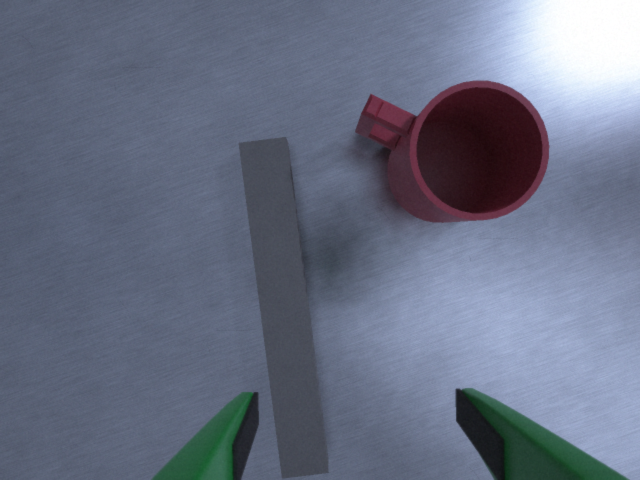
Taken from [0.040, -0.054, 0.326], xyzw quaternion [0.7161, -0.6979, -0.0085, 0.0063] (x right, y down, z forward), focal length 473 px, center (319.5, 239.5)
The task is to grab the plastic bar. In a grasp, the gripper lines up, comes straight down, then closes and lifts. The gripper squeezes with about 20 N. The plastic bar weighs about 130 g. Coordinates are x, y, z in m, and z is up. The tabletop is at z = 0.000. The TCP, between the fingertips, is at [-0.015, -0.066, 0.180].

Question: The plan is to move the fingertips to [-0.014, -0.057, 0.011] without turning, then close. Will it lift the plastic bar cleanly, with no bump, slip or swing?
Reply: No.

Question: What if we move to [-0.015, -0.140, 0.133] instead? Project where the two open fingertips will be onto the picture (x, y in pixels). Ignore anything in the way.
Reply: [454, 369] and [603, 366]

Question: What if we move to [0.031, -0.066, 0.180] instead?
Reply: [262, 261] and [460, 258]

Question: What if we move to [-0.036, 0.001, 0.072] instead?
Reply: [160, 369] and [273, 367]

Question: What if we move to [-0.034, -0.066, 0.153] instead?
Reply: [267, 431] and [432, 428]
